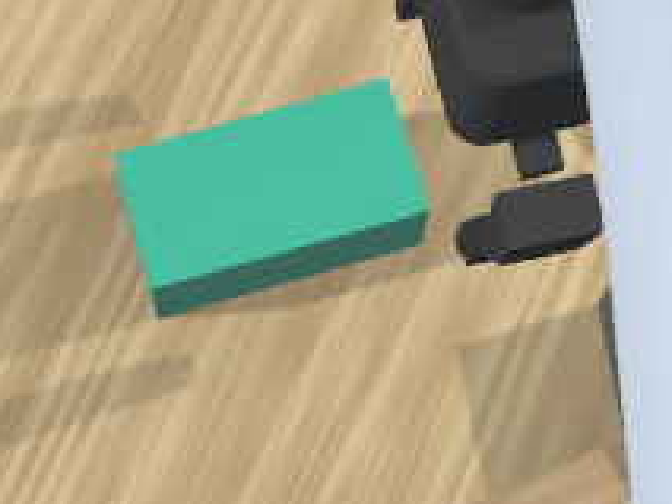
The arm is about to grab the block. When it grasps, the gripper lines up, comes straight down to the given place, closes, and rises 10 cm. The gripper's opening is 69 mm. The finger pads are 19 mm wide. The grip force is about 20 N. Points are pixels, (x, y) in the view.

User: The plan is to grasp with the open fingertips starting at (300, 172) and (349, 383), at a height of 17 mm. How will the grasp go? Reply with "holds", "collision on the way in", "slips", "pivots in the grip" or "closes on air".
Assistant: collision on the way in
